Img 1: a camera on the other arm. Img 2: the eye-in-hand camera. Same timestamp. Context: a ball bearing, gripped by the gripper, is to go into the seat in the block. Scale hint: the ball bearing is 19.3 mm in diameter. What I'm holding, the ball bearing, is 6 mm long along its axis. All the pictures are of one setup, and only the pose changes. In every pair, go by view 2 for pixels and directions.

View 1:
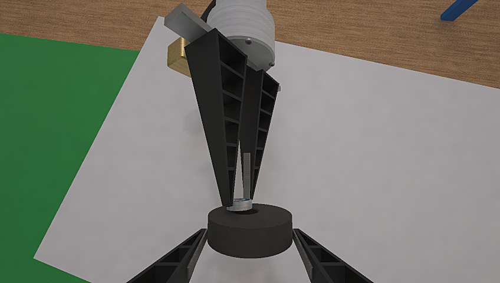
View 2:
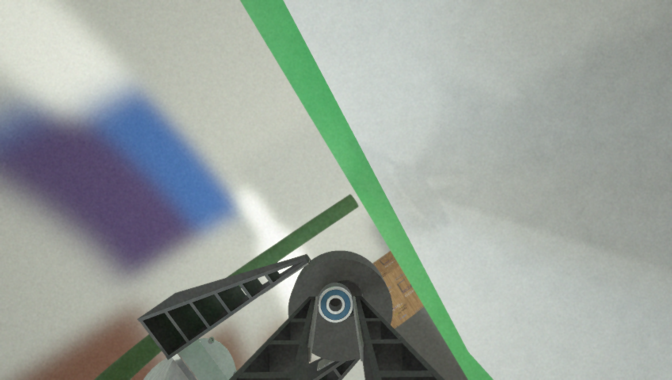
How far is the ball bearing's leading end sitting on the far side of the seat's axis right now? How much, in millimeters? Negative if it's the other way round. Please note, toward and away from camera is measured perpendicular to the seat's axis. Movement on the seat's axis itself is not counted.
-1
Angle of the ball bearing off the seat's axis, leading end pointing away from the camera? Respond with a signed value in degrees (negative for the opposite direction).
4
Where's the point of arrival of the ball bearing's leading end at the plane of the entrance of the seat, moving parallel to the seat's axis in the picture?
(335, 297)
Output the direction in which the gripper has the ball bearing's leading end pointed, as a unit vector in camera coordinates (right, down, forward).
[-0.03, 0.03, 1.00]

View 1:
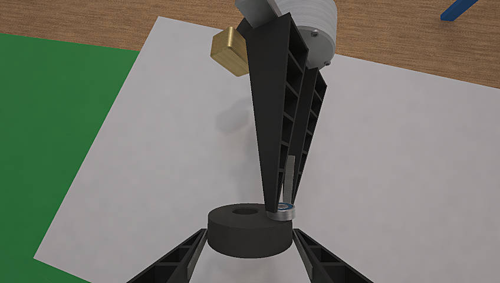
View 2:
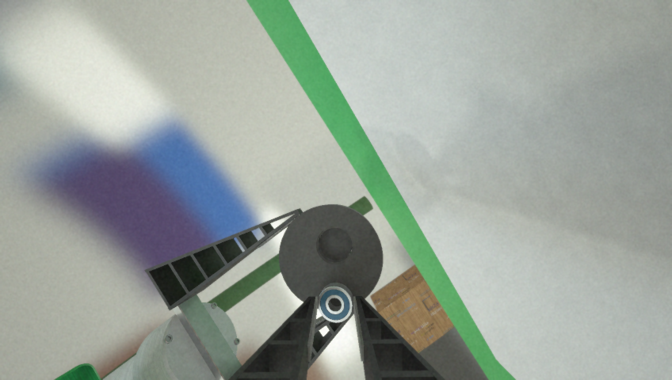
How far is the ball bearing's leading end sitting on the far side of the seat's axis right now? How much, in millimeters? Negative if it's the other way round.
29
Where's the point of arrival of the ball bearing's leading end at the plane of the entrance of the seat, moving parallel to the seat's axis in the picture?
(336, 298)
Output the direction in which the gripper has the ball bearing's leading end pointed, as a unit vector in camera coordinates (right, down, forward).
[0.16, 0.04, 0.99]

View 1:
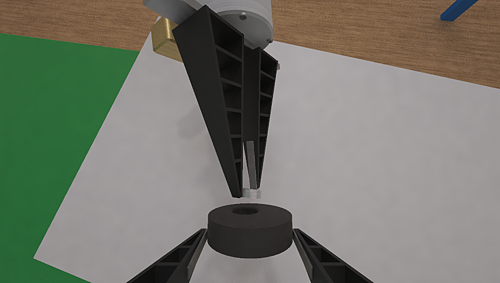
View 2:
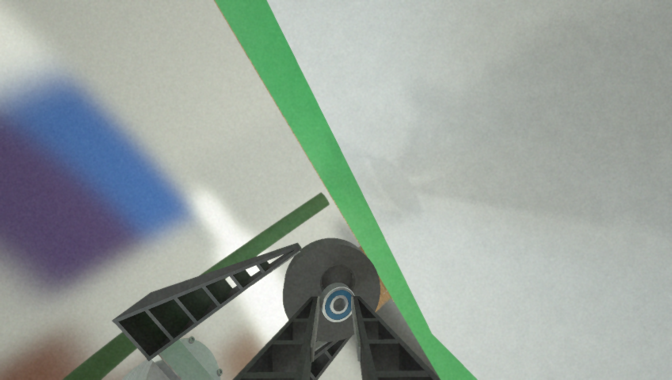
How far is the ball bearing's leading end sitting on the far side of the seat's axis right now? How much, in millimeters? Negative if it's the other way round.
4
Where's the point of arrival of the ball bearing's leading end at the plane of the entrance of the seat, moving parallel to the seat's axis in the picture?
(333, 290)
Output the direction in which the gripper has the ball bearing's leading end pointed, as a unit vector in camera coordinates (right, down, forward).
[-0.31, -0.03, 0.95]

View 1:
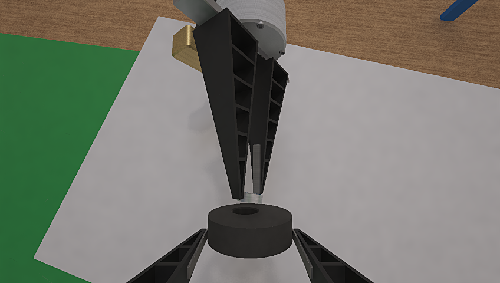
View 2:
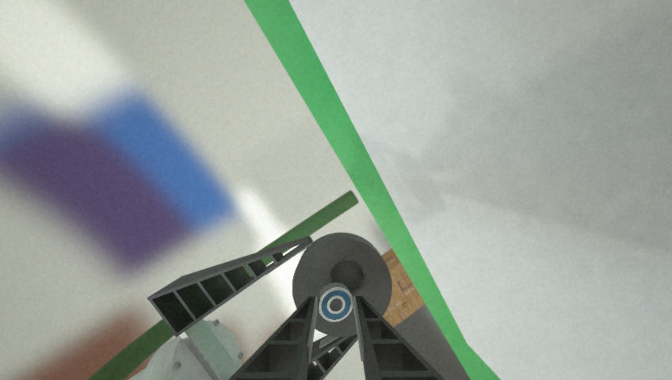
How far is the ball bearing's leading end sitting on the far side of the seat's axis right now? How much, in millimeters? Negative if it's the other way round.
9
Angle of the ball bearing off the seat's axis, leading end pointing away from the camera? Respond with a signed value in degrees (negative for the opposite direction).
-2
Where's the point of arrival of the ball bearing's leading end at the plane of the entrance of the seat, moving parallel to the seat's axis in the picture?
(334, 291)
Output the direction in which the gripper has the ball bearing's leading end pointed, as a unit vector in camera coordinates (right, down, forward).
[-0.20, -0.06, 0.98]

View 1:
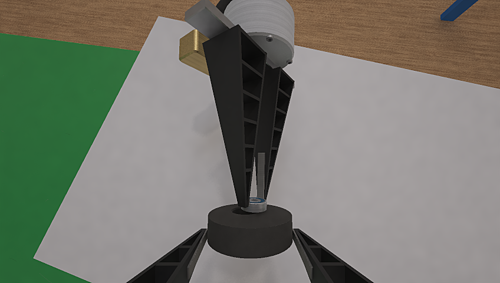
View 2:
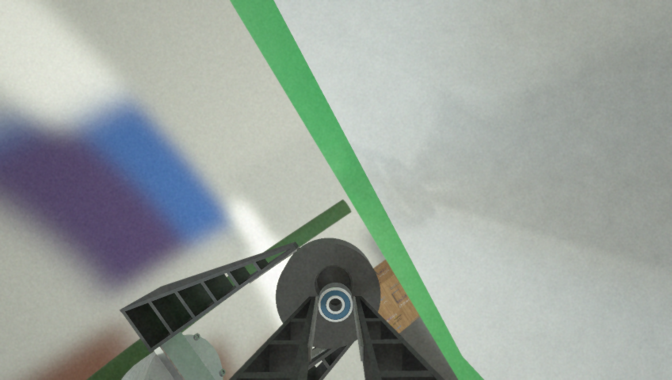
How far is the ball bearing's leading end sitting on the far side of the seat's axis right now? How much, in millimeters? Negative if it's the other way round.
8
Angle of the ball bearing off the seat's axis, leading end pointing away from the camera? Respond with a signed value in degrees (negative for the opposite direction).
-3
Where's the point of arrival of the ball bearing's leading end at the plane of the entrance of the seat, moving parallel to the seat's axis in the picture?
(335, 297)
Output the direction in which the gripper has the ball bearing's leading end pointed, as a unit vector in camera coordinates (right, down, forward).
[-0.01, -0.04, 1.00]
